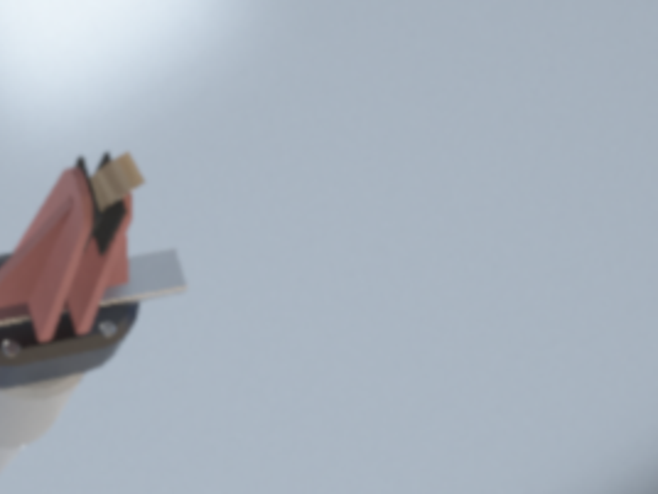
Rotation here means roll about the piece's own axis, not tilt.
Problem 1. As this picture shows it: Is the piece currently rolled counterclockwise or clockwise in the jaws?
counterclockwise
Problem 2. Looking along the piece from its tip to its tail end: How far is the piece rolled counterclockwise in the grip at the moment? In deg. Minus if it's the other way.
+18
